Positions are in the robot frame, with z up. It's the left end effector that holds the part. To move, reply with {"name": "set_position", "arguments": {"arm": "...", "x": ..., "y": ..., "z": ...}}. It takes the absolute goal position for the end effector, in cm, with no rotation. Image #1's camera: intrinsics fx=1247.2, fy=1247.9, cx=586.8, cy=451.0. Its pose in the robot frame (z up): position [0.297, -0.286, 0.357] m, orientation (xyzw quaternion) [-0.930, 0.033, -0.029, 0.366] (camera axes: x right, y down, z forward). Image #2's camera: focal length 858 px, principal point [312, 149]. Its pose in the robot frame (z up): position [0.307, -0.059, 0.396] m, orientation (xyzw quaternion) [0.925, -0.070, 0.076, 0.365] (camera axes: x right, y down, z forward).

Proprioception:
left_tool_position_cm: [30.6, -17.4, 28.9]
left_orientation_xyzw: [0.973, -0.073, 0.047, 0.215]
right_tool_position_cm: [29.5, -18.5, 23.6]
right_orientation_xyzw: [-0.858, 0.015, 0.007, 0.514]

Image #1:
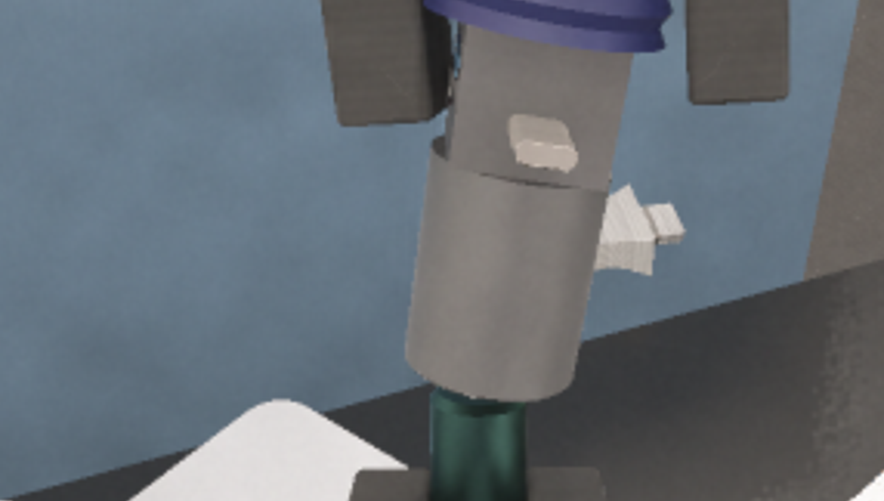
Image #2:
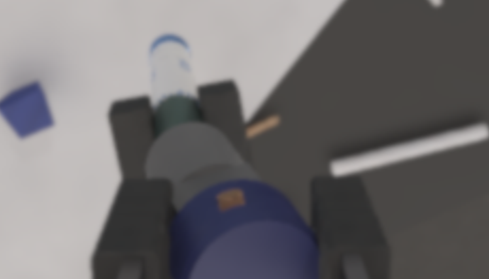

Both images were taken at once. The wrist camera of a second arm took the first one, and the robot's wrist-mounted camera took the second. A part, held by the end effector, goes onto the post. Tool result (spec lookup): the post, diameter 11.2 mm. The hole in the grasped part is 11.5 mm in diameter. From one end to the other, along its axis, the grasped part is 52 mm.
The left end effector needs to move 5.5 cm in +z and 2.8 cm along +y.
{"name": "set_position", "arguments": {"arm": "left", "x": 30.6, "y": -14.6, "z": 34.4}}
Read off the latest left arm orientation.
[0.973, -0.073, 0.047, 0.215]
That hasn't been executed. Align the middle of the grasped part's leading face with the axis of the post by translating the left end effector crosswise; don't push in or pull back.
{"name": "set_position", "arguments": {"arm": "left", "x": 30.5, "y": -17.2, "z": 28.8}}
